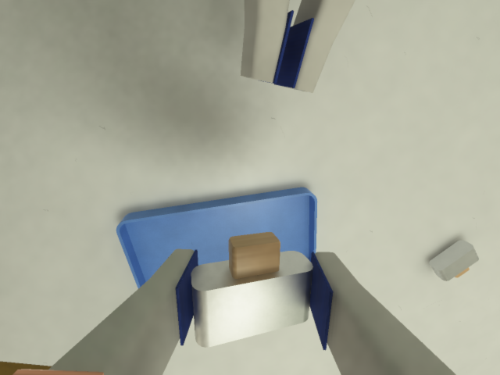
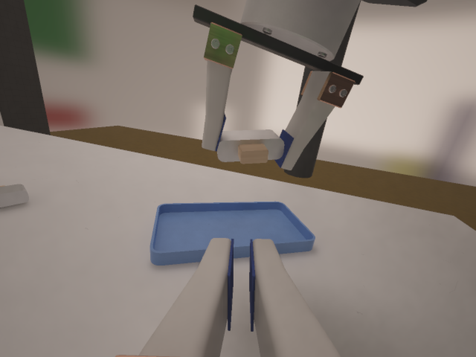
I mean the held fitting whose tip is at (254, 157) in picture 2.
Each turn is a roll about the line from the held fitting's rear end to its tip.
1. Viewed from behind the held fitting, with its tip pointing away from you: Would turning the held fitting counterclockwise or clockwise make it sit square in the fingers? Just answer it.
counterclockwise
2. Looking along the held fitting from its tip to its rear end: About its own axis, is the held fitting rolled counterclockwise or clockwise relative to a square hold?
counterclockwise
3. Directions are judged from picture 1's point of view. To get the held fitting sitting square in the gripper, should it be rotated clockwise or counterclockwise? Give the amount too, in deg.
clockwise, 18°
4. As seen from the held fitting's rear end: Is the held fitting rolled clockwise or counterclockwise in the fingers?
clockwise
